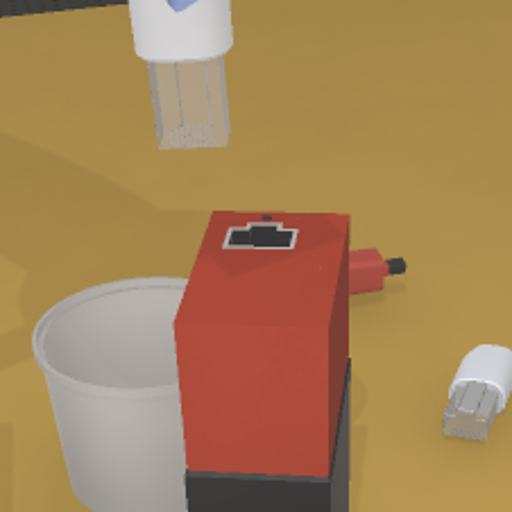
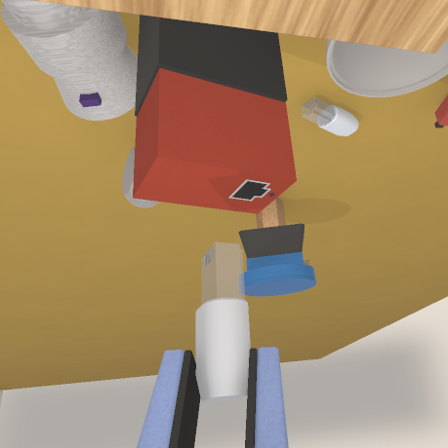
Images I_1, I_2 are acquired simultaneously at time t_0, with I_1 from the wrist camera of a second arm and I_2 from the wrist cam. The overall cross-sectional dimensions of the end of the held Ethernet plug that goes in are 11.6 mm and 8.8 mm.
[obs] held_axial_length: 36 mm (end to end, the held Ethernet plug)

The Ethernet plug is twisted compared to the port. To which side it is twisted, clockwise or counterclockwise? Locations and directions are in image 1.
Counterclockwise
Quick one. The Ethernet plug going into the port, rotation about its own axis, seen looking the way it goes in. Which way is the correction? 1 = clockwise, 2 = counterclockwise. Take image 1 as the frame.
1
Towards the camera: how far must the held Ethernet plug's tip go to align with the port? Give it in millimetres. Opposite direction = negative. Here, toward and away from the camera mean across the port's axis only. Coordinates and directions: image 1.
-13.3
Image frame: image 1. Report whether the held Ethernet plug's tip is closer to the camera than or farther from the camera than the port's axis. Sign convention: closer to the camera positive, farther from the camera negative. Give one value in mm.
13.3
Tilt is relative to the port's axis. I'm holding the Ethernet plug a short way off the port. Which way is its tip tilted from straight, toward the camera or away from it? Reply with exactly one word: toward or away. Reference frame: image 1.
away
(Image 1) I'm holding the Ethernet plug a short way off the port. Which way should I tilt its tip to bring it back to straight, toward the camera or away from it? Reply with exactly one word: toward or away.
toward
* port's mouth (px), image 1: [260, 238]
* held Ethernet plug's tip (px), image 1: [194, 140]
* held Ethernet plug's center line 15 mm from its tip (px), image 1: [184, 49]
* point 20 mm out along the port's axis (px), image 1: [256, 133]
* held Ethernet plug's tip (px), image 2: [219, 250]
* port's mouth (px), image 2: [249, 190]
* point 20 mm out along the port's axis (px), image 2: [253, 249]
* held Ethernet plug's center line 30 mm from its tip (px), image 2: [223, 369]
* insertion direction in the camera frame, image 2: [-0.11, -0.89, 0.45]
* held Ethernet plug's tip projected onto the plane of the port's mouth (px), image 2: [216, 171]
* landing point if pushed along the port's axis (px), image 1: [204, 274]
